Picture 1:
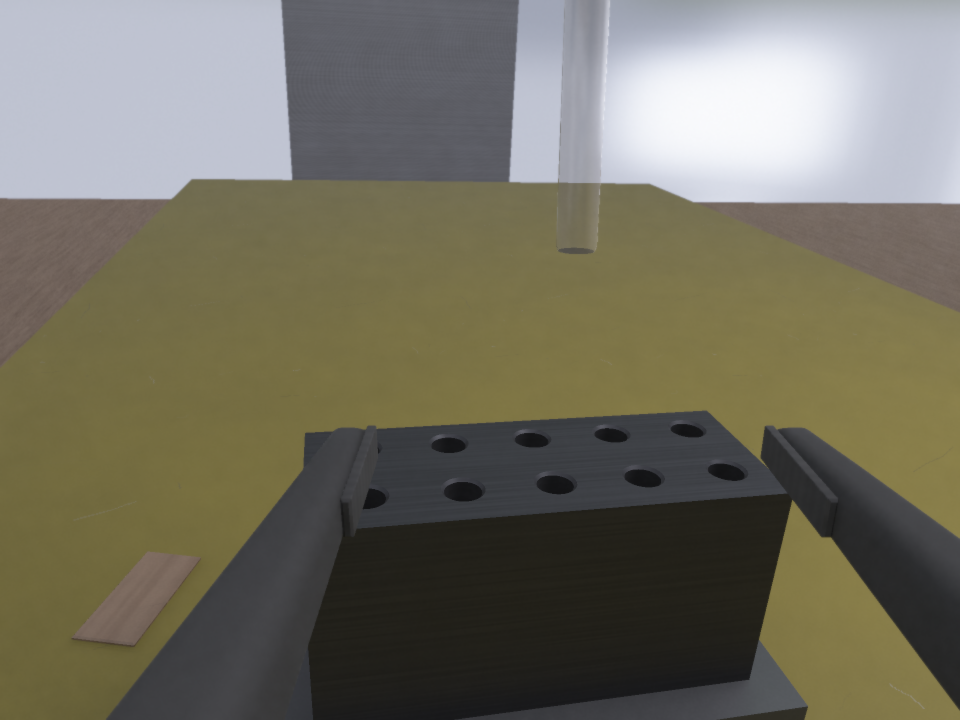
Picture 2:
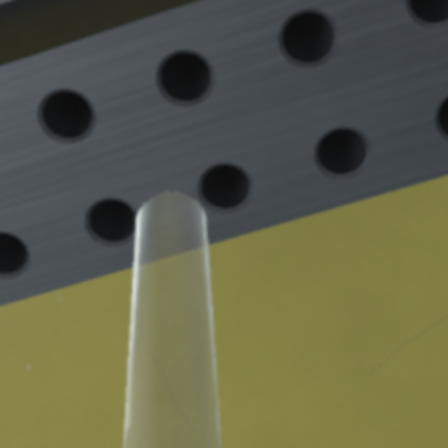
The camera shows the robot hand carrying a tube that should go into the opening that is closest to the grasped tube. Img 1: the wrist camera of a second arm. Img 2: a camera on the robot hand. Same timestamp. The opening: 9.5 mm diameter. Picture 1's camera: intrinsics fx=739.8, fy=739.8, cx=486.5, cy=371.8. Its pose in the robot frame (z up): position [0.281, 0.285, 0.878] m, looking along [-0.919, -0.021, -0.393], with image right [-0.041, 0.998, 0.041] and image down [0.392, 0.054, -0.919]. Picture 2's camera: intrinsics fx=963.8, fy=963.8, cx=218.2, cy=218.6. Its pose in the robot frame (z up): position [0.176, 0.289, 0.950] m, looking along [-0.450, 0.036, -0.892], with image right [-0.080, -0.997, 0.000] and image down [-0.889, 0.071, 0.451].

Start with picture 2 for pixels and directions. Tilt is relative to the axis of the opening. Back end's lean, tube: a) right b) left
a
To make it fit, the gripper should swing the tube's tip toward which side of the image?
Right
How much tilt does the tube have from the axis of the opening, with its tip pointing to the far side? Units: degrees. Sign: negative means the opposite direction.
-3
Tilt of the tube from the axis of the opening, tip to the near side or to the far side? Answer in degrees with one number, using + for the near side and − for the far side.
3
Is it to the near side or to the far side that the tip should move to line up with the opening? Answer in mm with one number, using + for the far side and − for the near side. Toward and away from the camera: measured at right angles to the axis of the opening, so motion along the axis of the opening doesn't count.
1.2
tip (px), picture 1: (576, 250)
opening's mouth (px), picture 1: (555, 482)
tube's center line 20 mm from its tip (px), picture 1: (580, 156)
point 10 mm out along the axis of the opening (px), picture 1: (558, 447)
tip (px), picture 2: (171, 219)
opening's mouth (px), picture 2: (185, 78)
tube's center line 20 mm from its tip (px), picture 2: (171, 309)
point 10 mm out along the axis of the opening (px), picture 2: (183, 96)
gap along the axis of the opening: 60.0 mm
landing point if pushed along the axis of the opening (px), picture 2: (185, 72)
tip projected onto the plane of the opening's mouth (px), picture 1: (555, 484)
